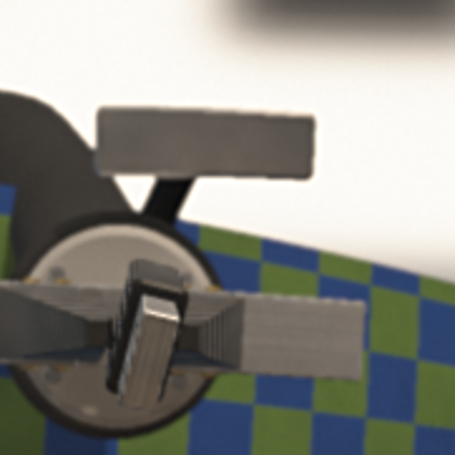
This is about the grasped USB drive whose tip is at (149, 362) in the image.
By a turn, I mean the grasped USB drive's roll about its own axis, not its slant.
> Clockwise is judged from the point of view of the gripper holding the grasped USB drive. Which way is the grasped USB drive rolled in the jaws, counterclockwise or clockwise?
counterclockwise
